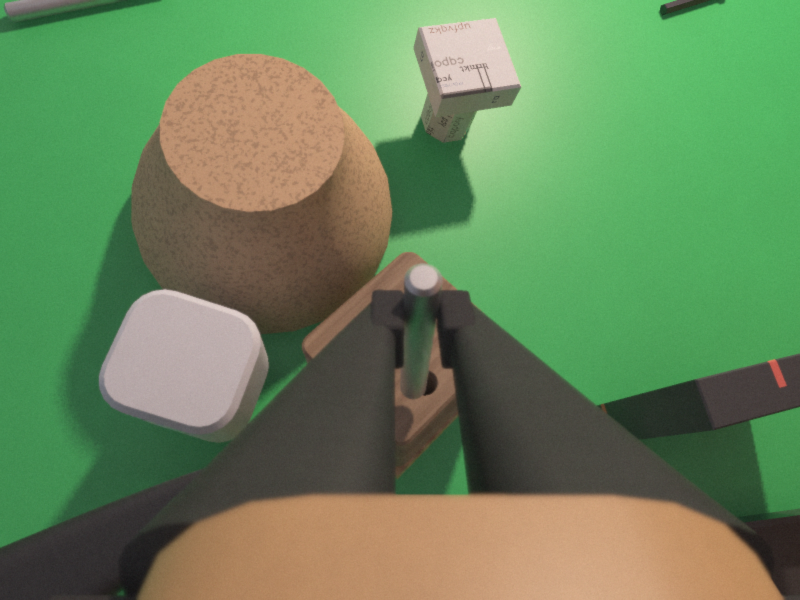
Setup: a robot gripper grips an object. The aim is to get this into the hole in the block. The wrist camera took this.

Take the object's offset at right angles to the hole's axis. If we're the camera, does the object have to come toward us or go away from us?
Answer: away from us
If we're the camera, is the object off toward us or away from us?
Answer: toward us
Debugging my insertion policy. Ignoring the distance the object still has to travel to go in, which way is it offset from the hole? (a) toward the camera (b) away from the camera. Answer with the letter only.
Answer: a
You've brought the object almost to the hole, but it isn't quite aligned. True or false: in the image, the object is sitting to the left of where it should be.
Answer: True
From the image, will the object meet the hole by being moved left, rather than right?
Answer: No
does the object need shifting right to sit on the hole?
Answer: yes
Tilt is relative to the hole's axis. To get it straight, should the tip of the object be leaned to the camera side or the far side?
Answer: Lean it 3° to the far side.
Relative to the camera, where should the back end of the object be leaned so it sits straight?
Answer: Toward the camera
